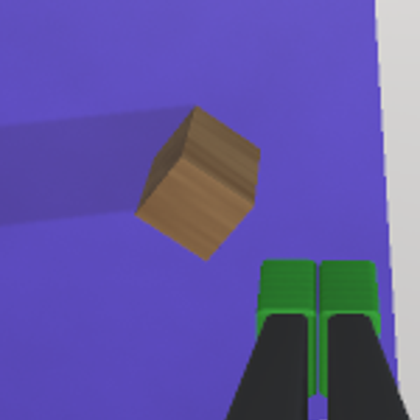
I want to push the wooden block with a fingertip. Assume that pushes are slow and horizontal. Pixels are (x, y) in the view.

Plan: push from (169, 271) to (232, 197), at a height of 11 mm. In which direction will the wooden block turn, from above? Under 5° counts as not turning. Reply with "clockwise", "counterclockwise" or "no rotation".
counterclockwise
